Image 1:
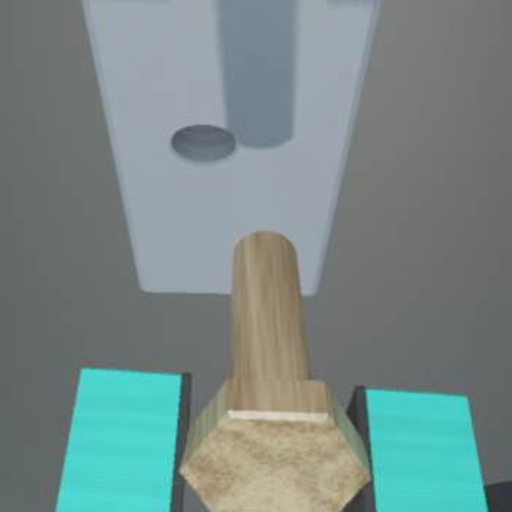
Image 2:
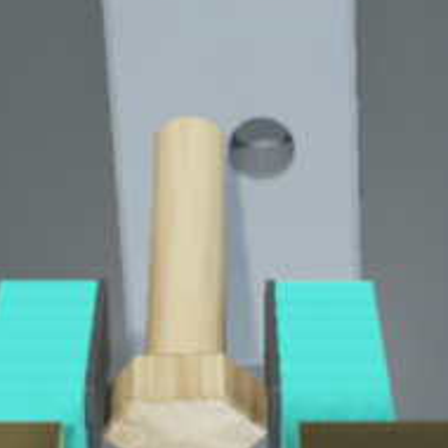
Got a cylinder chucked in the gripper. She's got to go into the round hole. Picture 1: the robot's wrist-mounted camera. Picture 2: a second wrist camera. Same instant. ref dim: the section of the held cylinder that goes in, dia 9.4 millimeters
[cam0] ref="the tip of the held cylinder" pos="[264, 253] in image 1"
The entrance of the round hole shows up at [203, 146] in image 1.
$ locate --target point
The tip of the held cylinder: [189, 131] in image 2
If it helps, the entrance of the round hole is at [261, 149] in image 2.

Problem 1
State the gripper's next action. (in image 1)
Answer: Tilt the cylinder's tail end 30° away from the viewer, pivoting on its tip. Shift the cylinder 9.2 mm to the left and 8.5 mm toward the viewer. Then slide it straight in.
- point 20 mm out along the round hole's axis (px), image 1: [198, 268]
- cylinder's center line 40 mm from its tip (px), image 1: [274, 463]
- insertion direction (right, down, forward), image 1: [0.04, -0.84, 0.55]
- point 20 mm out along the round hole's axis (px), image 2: [261, 211]
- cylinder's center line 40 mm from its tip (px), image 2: [184, 417]
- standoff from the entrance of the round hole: 13.1 mm
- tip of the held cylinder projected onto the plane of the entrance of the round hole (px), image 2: [194, 96]
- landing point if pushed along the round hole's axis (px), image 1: [263, 178]

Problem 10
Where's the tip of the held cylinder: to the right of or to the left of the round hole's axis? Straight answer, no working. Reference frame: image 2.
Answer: left

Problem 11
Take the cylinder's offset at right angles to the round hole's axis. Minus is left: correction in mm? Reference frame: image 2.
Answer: 10.0 mm
